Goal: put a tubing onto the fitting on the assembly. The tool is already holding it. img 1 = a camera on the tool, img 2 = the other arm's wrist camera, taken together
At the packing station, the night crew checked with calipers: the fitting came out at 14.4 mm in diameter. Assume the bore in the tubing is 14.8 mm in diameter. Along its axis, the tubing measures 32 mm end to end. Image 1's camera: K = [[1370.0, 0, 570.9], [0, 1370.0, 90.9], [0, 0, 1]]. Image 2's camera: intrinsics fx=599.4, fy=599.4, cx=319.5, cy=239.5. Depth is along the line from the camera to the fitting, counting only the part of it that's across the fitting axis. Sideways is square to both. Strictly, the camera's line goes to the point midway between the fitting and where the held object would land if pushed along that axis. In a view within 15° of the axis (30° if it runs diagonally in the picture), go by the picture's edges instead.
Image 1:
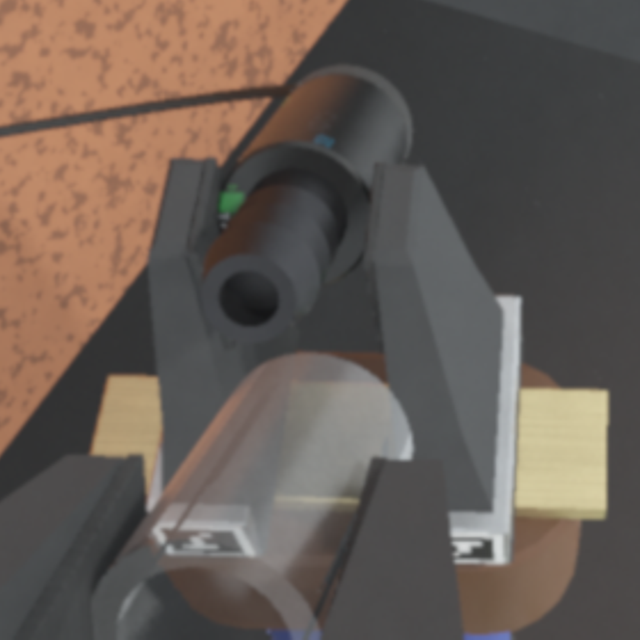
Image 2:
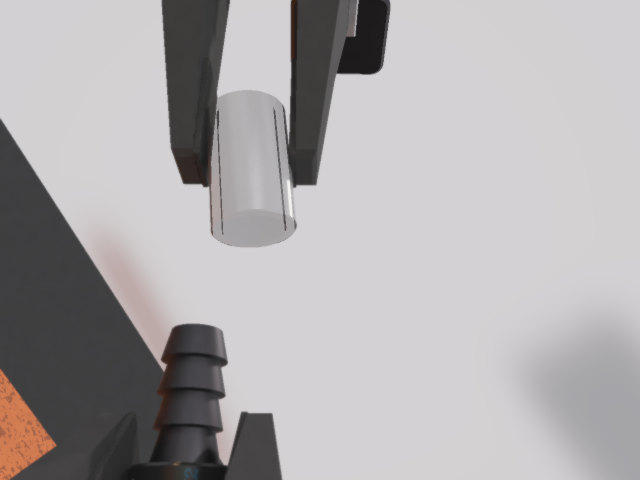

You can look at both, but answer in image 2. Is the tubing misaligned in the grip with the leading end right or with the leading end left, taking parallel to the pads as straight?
Right
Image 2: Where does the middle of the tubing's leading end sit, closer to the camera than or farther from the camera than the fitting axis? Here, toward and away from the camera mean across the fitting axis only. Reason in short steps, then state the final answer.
Image 2: leading end at (254, 230), fitting at (197, 331)
Image 1: leading end at (318, 439), fitting at (248, 299)
Let g be the gap along the axis, d the offset away from image 2's camera, and s the offset to the right in image 2
s ≈ 10.9 mm
In image 2 it looks 23.7 mm out along the axis: 0.95 g - 0.3 d + 0.01 s = 23.7
In image 1 it looks 13.3 mm across the axis (right is positive): -0.62 d + 0.79 s = 13.3
Solving: g = 22.4 mm, d = -7.6 mm
So: Closer
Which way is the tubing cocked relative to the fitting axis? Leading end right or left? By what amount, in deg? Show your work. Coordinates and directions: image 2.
Leading end at (254, 230)
30 mm back along its center line: (246, 122)
If it were straight, that would be at (260, 124)
The difference has a component of 13.5 px left
At about 4.01 px/mm, that's 13.5 / 4.01 = 3.4 mm
Its back end leans asin(3.4 / 30) = 7° that way, so its leading end points right
So: 7 degrees right
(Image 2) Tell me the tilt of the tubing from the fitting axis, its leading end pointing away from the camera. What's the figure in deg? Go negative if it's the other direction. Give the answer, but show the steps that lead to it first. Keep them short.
Leading end at (254, 230)
30 mm back along its center line: (246, 122)
If it were straight, that would be at (260, 124)
The difference has a component of 1.2 px closer to the camera
At about 2.45 px/mm, that's 1.2 / 2.45 = 0.5 mm
Its back end leans asin(0.5 / 30) = 1° that way, so its leading end points farther from the camera
So: 1
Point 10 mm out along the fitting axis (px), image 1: (228, 334)
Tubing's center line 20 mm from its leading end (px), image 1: (255, 555)
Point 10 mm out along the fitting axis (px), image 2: (201, 289)
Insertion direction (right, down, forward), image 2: [0.00, 0.89, -0.45]
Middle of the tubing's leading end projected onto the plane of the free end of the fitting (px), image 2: (249, 323)
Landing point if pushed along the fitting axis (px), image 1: (351, 346)
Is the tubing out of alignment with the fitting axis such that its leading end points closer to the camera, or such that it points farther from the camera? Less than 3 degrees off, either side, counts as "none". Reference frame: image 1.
Closer
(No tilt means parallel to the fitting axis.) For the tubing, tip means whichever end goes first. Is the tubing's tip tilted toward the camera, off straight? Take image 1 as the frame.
Yes.
